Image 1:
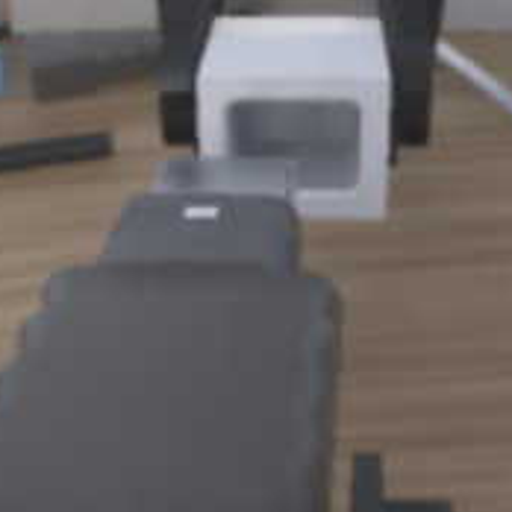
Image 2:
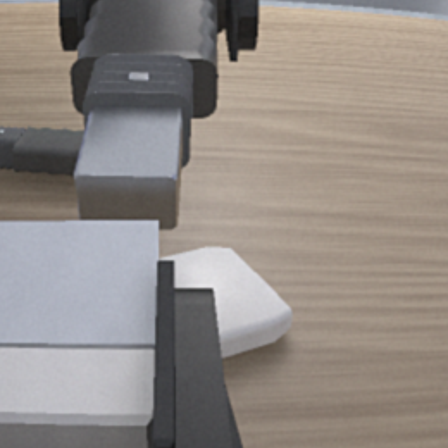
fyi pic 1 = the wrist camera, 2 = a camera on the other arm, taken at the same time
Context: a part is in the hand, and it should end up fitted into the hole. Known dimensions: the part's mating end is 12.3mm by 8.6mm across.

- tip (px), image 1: (231, 197)
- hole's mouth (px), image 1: (293, 148)
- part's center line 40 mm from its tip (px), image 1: (163, 425)
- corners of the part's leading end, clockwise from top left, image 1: (167, 155), (294, 157), (294, 238), (170, 236)
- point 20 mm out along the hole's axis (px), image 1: (289, 230)
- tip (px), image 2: (126, 203)
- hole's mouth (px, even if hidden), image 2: (69, 277)
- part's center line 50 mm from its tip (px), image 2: (154, 23)
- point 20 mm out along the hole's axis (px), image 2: (86, 170)
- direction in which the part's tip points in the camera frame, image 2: [-0.05, 0.69, -0.72]
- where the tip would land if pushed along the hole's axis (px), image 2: (120, 276)
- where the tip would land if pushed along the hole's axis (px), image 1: (239, 148)

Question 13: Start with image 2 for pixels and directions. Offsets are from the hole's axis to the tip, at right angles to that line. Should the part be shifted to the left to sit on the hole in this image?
Yes

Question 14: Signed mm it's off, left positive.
-5.4 mm

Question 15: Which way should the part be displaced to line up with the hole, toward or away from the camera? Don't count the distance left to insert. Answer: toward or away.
away

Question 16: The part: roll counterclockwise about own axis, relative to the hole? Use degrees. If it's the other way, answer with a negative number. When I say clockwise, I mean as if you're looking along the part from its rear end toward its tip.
0

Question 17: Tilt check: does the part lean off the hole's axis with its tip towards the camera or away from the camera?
away

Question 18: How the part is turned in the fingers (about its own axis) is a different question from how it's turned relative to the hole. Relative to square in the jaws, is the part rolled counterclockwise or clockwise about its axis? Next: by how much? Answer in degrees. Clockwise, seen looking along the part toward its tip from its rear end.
0°

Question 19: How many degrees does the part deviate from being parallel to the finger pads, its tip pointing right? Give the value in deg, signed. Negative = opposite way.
-3

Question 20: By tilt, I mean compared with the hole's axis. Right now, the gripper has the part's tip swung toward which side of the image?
Left

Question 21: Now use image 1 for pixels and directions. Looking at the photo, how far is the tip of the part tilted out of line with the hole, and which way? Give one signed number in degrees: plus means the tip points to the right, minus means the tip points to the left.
3°

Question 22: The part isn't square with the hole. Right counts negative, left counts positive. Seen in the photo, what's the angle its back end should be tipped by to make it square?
-3°
